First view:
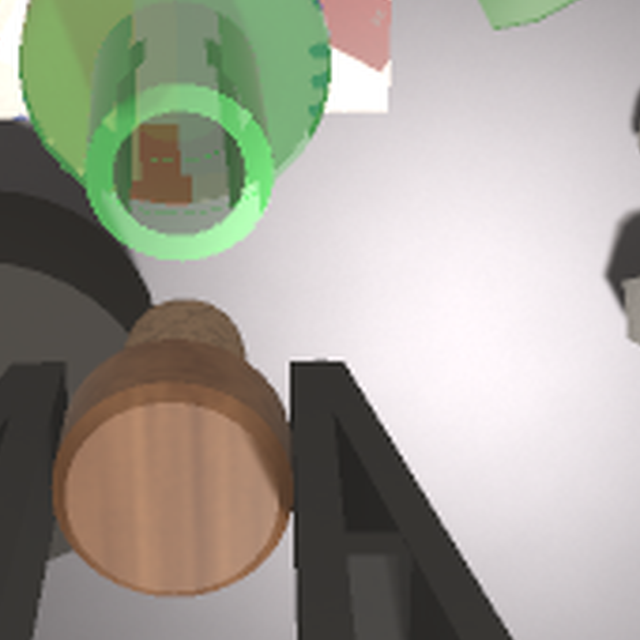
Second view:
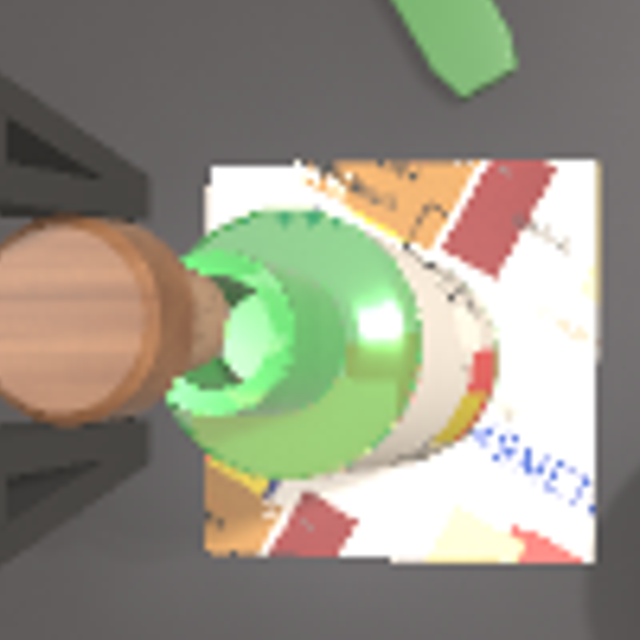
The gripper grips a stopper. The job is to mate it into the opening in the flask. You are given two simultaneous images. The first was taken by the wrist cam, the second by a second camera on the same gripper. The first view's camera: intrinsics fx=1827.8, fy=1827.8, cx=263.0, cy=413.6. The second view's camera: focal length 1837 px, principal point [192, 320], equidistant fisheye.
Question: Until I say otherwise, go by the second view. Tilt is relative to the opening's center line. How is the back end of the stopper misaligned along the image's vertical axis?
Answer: Tilted down
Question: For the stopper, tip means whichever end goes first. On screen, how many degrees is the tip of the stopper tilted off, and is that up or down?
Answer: 3.4°, up
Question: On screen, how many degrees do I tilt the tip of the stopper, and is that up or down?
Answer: 3.4°, down
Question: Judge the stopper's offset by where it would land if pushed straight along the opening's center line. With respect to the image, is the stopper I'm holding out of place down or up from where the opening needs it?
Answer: up
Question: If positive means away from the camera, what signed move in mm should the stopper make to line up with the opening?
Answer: +4 mm
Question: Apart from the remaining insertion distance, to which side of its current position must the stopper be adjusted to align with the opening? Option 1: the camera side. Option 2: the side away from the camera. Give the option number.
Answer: 2
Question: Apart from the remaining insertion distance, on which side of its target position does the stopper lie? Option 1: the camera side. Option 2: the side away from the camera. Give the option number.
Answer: 1
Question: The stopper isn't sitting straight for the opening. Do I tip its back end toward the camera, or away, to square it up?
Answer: Toward
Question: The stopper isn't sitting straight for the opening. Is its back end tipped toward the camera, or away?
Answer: Away
